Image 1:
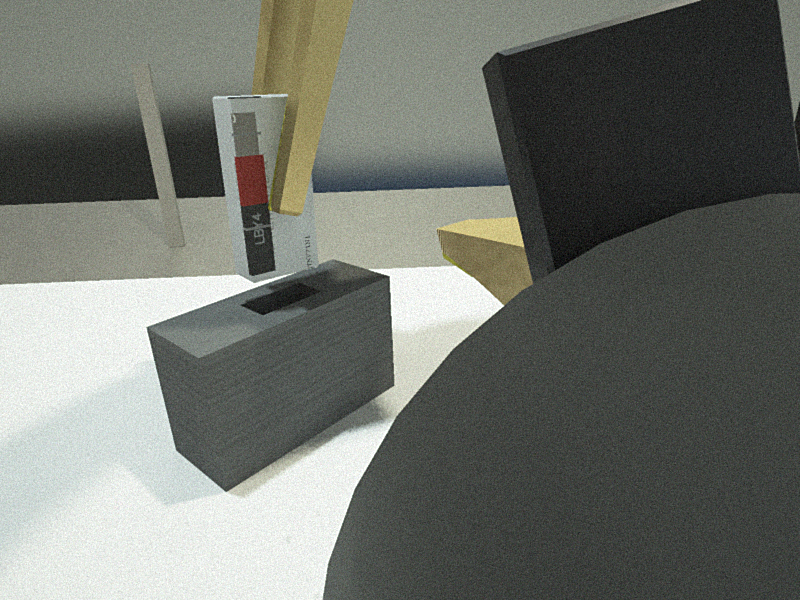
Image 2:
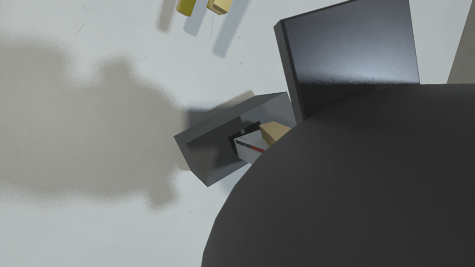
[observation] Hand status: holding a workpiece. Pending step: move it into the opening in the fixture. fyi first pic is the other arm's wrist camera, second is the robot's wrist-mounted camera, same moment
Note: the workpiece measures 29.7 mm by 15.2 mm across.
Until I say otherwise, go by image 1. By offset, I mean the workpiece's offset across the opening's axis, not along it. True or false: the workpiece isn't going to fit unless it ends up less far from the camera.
True

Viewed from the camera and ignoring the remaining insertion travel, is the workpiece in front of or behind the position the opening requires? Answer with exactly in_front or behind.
behind

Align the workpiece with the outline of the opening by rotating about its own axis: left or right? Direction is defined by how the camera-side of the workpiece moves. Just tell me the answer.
Right

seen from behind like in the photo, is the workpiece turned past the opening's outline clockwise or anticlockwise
clockwise

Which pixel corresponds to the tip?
[278, 270]

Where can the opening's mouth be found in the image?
[282, 298]

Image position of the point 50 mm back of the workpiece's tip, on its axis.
[264, 145]

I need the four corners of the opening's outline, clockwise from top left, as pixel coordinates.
[239, 305], [298, 282], [322, 291], [262, 315]

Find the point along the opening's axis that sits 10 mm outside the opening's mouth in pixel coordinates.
[279, 275]

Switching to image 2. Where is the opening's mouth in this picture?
[247, 137]

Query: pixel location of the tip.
[253, 141]

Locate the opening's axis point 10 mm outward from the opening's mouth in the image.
[253, 139]

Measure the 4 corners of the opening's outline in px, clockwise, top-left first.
[227, 137], [259, 120], [266, 137], [235, 155]

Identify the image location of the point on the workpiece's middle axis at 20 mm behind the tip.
[266, 145]

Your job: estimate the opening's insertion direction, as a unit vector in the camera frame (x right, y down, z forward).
[-0.38, -0.08, 0.92]

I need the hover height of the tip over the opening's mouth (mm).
11.5 mm

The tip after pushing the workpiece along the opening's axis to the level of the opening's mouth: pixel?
[247, 140]

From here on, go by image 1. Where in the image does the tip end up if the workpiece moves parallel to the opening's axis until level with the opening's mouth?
[281, 296]

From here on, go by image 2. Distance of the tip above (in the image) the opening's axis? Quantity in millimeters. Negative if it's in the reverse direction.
-2.0
